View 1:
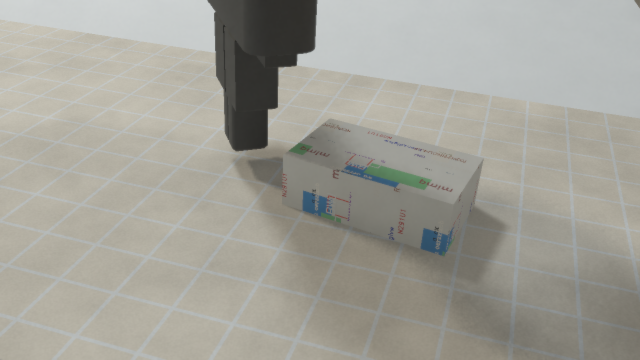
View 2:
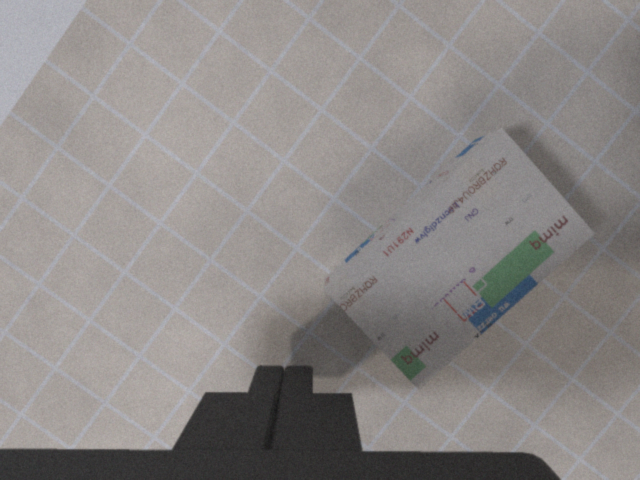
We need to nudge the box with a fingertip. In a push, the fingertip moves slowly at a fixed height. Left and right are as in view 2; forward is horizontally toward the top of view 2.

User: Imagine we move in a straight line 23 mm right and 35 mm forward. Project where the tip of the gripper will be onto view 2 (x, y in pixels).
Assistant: [354, 284]

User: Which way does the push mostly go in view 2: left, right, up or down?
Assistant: up

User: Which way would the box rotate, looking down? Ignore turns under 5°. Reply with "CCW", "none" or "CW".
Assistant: CW

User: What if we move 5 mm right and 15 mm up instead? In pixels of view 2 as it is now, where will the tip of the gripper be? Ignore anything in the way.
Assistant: [297, 406]
